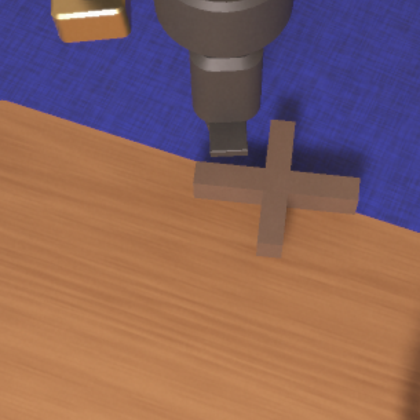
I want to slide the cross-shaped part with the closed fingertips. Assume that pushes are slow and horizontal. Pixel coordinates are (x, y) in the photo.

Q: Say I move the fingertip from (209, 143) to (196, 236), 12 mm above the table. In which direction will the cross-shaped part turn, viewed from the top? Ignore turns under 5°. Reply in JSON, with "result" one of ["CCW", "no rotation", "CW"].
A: {"result": "CCW"}
